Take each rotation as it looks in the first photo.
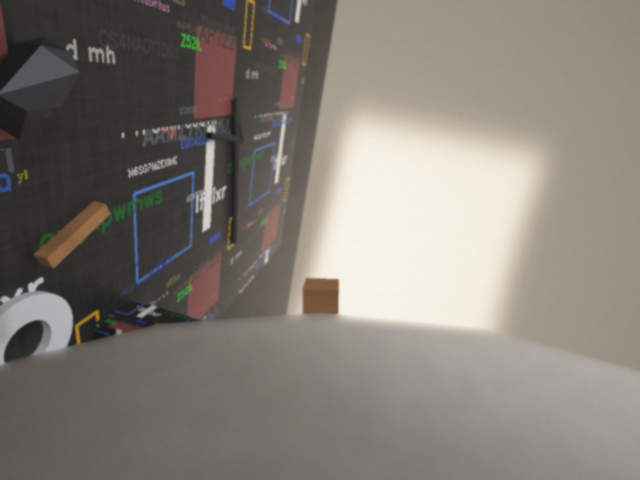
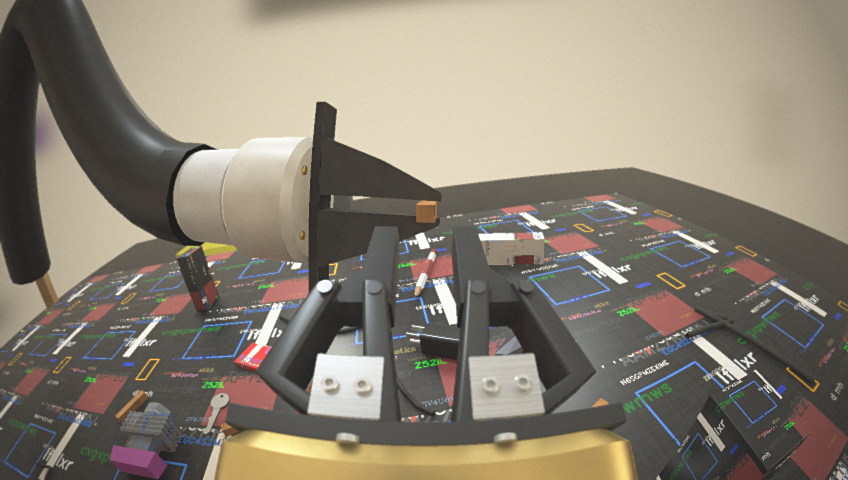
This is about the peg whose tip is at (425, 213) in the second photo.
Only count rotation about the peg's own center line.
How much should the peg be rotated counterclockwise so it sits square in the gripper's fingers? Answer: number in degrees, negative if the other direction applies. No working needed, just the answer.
3.3

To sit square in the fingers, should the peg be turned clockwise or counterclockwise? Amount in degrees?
3.3° counterclockwise

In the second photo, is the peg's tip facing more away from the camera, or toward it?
toward
